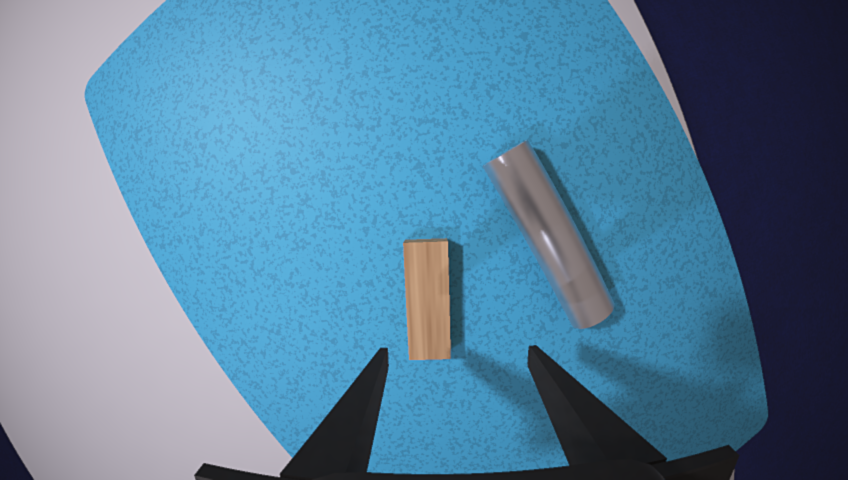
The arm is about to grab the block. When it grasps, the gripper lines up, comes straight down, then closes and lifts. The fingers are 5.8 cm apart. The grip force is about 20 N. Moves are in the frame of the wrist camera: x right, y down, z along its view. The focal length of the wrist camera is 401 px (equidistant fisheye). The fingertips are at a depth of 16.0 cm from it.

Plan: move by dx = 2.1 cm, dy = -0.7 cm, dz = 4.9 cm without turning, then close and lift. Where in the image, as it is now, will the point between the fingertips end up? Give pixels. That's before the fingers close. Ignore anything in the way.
(490, 316)

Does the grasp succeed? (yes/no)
no
